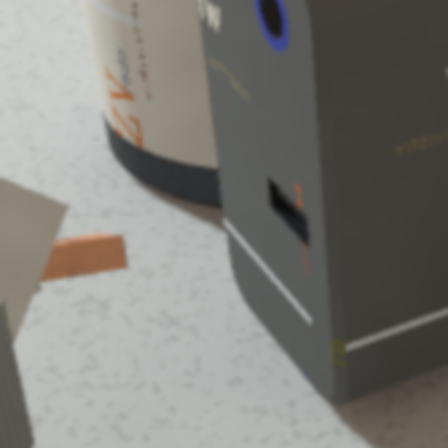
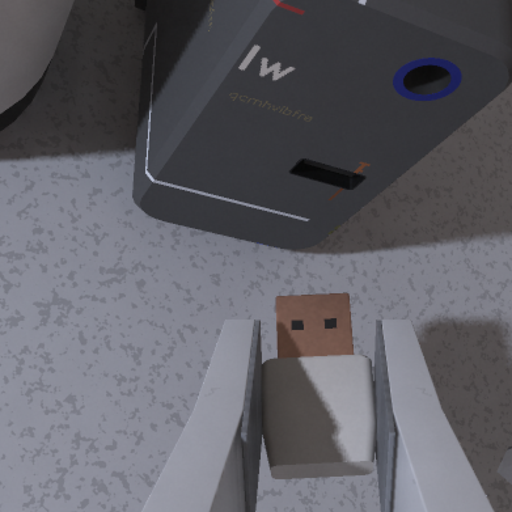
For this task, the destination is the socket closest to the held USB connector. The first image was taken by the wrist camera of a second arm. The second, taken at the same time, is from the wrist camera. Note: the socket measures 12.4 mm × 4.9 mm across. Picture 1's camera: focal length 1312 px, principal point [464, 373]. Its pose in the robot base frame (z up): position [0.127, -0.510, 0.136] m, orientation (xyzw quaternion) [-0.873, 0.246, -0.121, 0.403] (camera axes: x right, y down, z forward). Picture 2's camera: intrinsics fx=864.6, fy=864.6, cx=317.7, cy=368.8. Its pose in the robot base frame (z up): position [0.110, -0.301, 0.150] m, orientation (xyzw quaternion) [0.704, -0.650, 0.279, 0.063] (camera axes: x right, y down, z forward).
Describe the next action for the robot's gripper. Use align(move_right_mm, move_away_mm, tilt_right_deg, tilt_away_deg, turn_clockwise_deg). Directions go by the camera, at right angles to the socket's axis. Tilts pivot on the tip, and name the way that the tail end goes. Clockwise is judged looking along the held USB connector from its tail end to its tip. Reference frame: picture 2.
align(2.6, 1.7, -3, 8, 28)
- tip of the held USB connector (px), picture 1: [113, 250]
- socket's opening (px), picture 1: [288, 211]
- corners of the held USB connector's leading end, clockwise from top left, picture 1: [98, 232], [123, 234], [129, 268], [103, 264]
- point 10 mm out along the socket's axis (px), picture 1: [222, 231]
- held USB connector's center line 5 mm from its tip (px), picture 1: [76, 256]
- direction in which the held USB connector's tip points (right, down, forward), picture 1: [0.85, -0.20, 0.49]
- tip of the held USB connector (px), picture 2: [312, 300]
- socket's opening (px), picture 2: [327, 174]
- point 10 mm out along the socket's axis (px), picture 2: [327, 226]
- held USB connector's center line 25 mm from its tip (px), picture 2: [320, 442]
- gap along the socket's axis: 25 mm
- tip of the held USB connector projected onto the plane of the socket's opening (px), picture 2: [312, 169]
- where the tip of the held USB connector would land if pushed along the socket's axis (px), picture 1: [278, 200]
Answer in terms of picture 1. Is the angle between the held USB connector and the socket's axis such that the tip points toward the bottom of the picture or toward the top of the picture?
down
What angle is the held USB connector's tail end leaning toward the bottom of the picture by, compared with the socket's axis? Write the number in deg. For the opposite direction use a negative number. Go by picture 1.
-8
